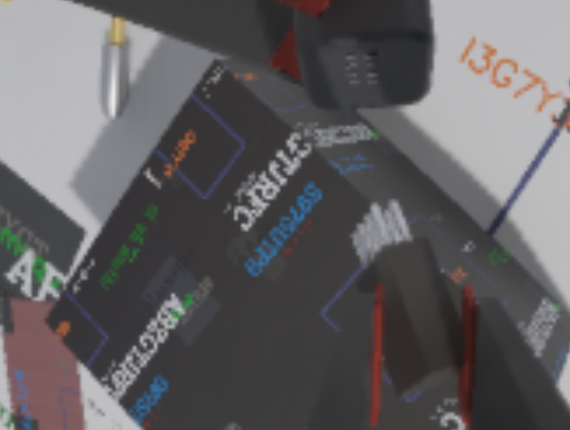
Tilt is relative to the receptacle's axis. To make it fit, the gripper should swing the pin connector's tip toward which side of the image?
Right

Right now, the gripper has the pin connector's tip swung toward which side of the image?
Left

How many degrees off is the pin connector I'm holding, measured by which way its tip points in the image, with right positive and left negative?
-17°

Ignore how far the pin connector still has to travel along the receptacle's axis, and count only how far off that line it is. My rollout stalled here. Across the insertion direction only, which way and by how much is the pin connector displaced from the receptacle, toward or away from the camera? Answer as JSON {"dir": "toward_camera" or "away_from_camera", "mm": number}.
{"dir": "away_from_camera", "mm": 6.1}

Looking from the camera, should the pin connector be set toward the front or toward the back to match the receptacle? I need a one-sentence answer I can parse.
It should be set toward the front.

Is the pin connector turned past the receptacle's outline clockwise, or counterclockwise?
clockwise

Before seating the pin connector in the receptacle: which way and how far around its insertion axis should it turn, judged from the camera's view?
counterclockwise 21°

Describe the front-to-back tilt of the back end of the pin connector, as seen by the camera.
Leaning toward the camera

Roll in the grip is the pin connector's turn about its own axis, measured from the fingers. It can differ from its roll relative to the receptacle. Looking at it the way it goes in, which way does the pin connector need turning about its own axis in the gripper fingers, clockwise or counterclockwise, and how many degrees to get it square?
20° counterclockwise
